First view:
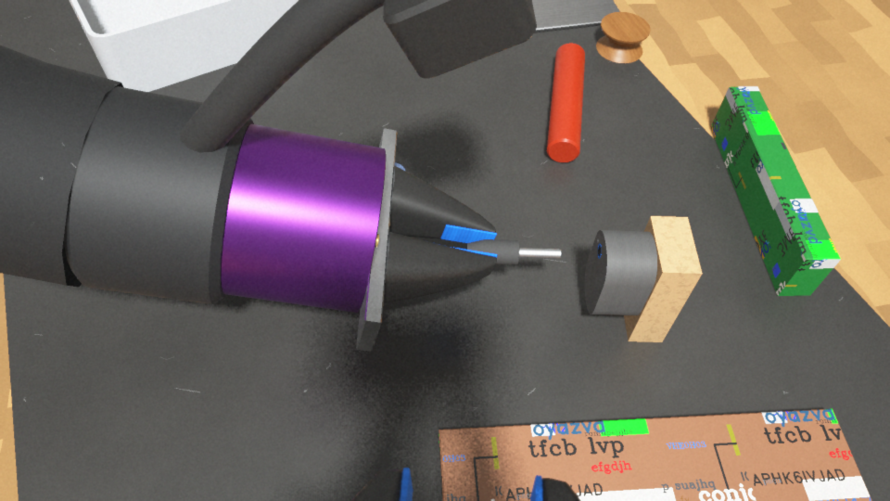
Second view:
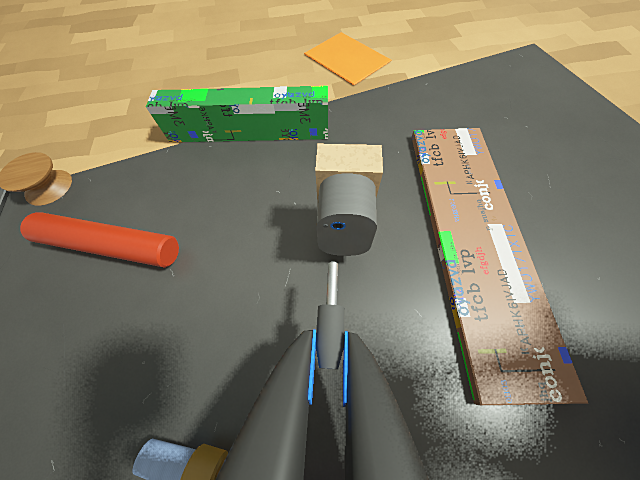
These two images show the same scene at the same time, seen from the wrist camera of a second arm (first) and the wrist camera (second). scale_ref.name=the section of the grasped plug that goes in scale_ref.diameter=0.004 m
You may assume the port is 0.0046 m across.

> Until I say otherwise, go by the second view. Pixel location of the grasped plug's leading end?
[333, 262]
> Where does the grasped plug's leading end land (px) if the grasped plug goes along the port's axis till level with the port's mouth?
[334, 231]
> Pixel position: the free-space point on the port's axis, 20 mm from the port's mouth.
[336, 271]
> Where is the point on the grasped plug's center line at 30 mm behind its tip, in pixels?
[329, 341]
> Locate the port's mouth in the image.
[338, 226]
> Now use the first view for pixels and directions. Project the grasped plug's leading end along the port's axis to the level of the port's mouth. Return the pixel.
[596, 254]
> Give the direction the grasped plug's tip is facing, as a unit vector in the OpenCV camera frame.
[1.00, 0.03, 0.01]
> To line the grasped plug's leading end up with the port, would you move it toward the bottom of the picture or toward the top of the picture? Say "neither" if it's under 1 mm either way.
Up
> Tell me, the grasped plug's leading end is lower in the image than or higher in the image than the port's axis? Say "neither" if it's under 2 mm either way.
neither
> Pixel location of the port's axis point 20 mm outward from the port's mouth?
[550, 249]
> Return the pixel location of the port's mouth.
[599, 251]
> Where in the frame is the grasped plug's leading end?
[561, 253]
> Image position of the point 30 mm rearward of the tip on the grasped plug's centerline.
[488, 251]
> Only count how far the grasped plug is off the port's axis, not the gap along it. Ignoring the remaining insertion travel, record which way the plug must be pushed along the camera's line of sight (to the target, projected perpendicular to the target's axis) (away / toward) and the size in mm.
Toward, 4.4 mm
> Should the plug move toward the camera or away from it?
toward
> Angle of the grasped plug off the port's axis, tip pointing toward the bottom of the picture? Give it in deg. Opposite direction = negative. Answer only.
0
